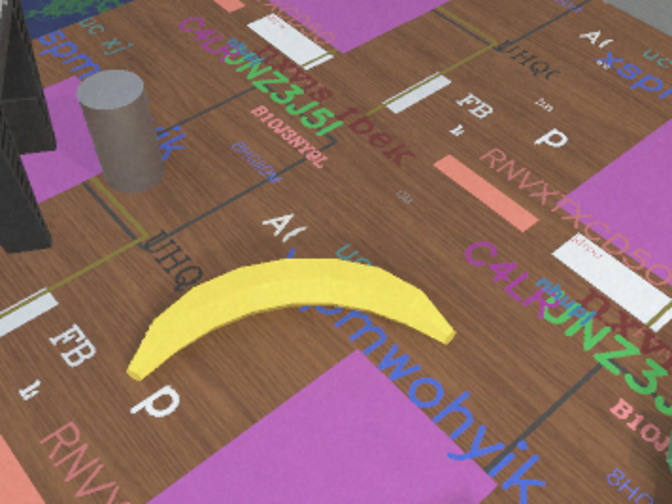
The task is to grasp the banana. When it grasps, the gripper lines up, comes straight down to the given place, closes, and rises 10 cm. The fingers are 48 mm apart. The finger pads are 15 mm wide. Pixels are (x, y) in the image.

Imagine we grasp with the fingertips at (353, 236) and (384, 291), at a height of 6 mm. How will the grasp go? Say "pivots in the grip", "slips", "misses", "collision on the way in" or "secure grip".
collision on the way in
